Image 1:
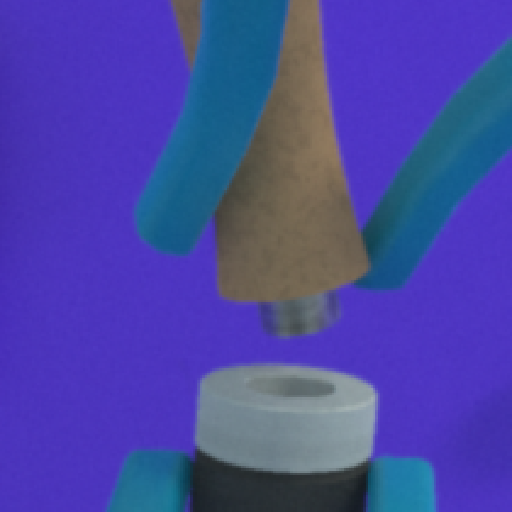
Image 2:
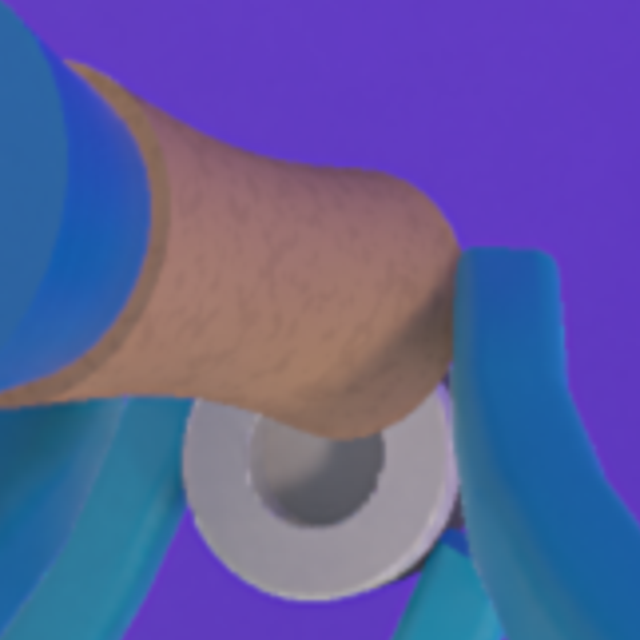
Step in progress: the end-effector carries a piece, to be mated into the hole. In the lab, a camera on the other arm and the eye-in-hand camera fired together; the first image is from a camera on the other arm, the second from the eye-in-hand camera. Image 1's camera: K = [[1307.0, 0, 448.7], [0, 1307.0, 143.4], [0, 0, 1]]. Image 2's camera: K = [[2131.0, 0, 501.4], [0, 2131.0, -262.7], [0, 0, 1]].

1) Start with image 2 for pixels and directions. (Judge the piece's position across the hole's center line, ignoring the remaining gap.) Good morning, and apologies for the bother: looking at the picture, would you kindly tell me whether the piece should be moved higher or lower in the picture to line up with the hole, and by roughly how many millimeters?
Lower, by 11 mm

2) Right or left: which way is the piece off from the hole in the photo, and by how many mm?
Right, 6 mm

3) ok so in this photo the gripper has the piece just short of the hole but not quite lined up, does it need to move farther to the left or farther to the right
farther to the left

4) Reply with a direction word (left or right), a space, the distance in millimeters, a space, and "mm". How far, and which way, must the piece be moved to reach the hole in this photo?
left 6 mm

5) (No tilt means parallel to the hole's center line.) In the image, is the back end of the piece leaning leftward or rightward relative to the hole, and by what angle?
Leftward, 15.6°

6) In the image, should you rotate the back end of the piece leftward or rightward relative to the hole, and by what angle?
Rightward, 15.6°

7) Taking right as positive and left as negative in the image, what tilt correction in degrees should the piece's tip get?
-15.6°
